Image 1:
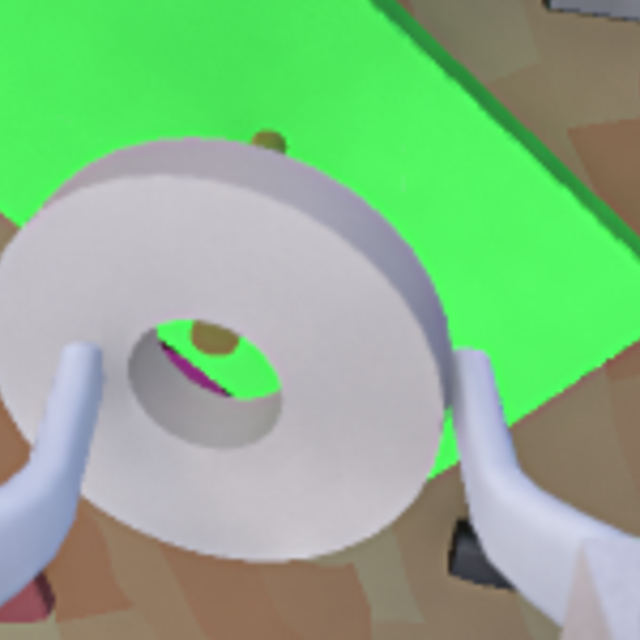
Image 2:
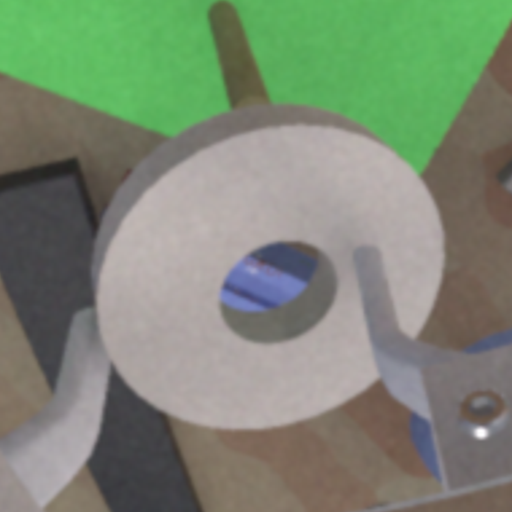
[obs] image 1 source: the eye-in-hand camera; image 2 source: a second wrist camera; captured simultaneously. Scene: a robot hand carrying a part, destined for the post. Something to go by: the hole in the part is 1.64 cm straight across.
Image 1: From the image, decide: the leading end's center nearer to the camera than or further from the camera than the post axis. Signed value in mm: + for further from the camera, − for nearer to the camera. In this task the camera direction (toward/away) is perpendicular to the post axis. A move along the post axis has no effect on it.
-14.7

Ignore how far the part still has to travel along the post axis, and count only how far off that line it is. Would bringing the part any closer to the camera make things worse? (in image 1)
Yes

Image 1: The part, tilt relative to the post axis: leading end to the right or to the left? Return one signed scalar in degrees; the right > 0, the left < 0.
+8

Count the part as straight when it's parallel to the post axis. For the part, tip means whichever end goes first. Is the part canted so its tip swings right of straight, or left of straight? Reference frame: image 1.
Right

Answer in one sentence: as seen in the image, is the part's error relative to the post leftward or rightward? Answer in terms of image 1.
Its error is rightward.

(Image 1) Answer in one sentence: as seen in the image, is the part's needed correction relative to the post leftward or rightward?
Its needed correction is leftward.
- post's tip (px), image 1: (214, 336)
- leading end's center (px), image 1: (228, 337)
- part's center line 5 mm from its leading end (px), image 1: (214, 366)
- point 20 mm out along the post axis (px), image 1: (184, 445)
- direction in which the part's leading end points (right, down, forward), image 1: [0.24, -0.46, 0.85]
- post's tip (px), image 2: (253, 115)
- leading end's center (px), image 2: (263, 263)
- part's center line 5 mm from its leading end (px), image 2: (273, 281)
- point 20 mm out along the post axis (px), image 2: (272, 176)
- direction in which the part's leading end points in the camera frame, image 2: [-0.24, -0.38, 0.89]
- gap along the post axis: 18.1 mm
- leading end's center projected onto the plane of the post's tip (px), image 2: (248, 200)
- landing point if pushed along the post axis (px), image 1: (252, 247)

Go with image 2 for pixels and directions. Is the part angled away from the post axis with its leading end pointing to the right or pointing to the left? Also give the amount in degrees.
left, 8°
